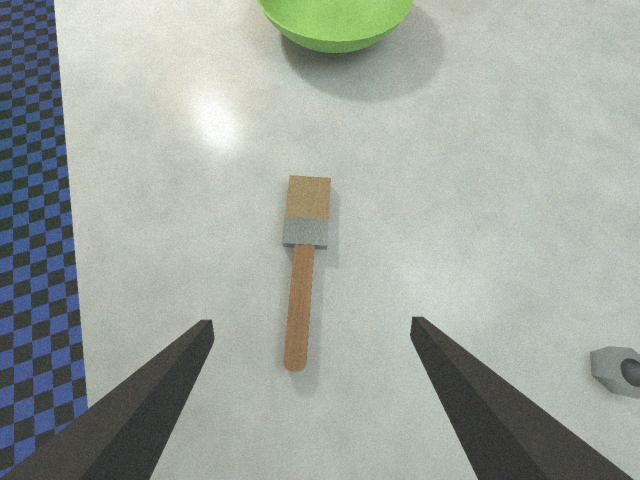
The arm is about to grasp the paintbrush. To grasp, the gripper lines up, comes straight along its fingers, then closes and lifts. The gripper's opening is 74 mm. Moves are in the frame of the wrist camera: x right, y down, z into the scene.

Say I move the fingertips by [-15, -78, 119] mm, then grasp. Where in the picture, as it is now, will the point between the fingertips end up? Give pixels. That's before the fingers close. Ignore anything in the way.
[299, 186]

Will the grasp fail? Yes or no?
Yes

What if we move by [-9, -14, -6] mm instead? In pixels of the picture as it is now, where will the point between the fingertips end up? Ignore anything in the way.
[285, 292]

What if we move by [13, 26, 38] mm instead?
[339, 351]
